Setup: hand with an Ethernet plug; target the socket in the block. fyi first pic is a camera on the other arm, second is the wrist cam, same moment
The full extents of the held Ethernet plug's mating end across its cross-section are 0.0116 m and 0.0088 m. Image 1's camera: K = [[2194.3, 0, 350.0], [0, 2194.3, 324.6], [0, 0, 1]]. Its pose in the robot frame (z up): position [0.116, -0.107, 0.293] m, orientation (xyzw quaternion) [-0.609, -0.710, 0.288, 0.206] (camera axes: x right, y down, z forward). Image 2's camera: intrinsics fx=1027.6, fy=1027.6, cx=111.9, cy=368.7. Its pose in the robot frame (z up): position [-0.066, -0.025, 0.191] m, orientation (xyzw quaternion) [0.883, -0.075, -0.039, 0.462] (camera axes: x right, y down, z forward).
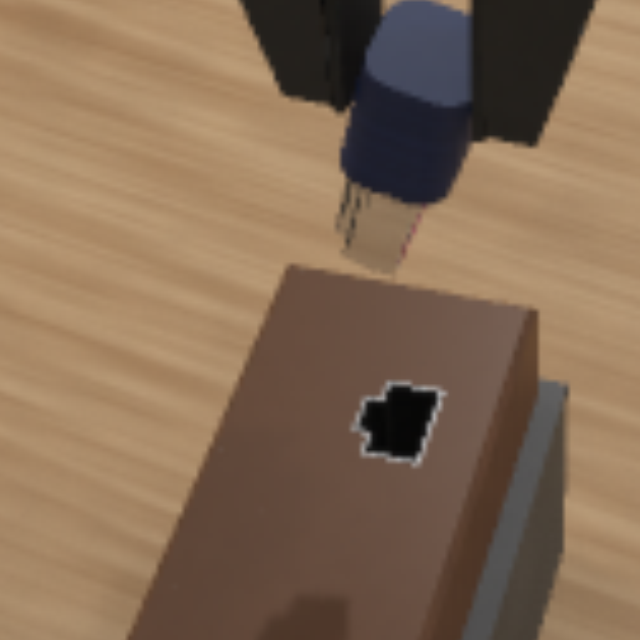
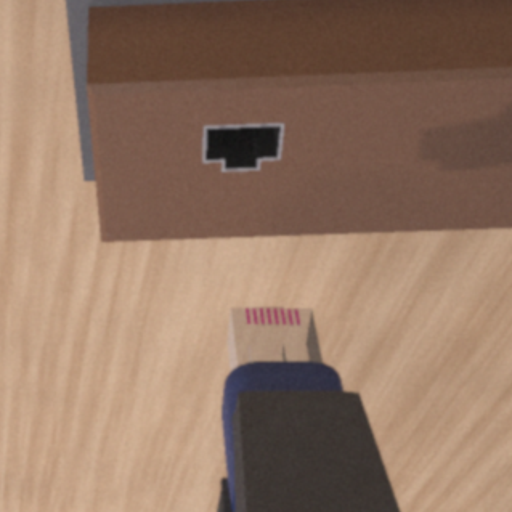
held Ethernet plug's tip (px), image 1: [383, 235]
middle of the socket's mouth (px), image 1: [403, 422]
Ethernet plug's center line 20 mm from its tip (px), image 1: [412, 124]
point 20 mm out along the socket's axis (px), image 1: [397, 323]
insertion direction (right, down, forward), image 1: [0.06, 0.66, 0.75]
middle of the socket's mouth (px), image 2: [242, 143]
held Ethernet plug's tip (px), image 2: [268, 324]
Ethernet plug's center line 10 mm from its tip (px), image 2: [275, 370]
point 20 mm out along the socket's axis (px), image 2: [251, 233]
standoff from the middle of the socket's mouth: 37 mm
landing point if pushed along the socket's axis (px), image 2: [249, 146]
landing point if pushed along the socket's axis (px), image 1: [396, 427]
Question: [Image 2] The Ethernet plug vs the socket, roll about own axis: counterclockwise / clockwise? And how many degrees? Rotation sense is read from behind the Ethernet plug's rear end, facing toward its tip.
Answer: 3 degrees clockwise
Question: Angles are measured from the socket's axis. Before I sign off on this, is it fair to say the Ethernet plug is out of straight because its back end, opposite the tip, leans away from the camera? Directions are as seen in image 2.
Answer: No
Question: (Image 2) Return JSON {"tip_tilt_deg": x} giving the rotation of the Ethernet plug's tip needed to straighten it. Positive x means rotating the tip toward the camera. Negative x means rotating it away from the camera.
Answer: {"tip_tilt_deg": 13}
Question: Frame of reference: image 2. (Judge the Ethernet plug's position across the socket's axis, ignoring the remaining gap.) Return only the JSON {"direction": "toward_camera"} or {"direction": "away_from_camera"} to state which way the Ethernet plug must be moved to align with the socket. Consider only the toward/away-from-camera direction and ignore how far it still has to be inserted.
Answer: {"direction": "toward_camera"}
